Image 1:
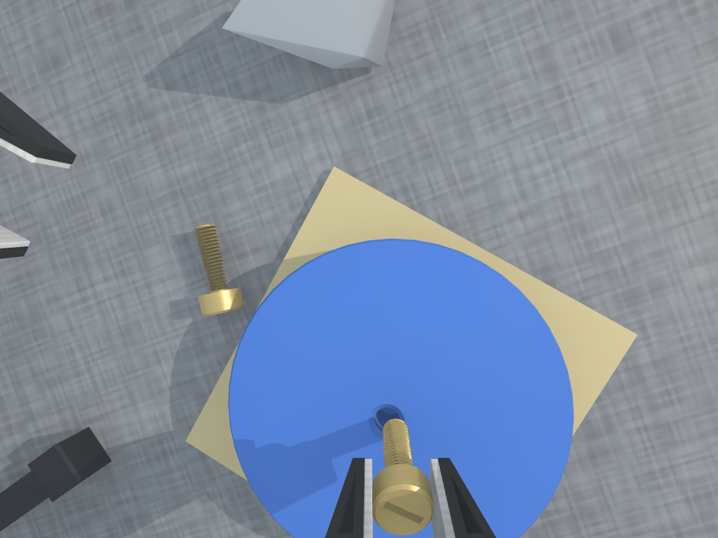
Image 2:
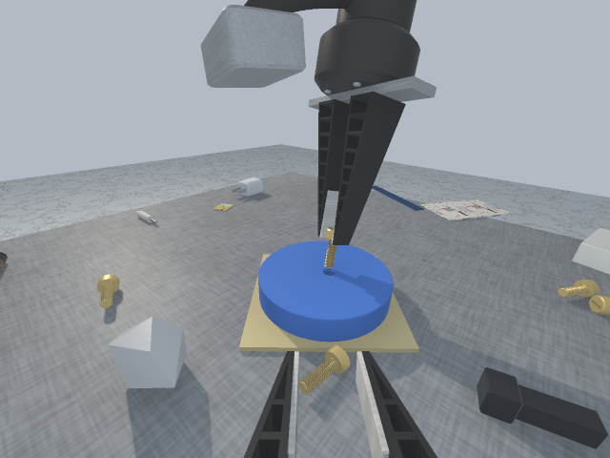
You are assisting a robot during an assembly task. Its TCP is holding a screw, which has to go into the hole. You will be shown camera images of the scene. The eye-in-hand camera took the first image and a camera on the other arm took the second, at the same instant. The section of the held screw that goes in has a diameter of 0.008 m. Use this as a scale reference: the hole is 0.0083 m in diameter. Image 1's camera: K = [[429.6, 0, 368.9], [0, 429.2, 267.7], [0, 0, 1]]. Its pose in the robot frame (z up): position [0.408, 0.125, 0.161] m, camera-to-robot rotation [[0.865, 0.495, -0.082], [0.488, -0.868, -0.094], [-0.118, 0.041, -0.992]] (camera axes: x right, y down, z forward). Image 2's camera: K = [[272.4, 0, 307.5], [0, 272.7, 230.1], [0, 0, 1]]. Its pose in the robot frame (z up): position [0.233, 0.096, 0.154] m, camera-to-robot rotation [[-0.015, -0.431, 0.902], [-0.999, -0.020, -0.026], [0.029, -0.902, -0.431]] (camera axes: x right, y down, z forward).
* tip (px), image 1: (395, 428)
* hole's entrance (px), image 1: (386, 421)
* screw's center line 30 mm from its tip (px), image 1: (402, 503)
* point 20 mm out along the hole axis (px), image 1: (381, 450)
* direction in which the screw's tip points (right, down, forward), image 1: [0.00, -0.26, 0.97]
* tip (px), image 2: (328, 266)
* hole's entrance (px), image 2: (329, 271)
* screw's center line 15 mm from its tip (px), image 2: (331, 249)
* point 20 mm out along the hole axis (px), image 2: (331, 251)
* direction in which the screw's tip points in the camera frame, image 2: [-0.16, 0.96, 0.23]
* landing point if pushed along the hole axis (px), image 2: (328, 269)
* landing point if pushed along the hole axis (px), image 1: (395, 424)
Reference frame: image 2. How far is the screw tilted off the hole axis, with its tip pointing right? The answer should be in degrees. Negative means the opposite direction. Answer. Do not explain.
-6
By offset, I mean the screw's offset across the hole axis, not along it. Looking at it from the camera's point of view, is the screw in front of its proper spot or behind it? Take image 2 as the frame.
behind
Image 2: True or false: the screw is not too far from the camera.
False
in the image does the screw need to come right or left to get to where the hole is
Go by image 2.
right
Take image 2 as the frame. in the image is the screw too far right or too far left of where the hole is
too far left
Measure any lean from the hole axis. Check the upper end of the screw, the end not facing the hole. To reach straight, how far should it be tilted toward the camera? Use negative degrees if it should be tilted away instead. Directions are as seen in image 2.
13°
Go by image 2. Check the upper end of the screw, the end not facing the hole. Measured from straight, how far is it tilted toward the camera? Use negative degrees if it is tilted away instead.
-13°
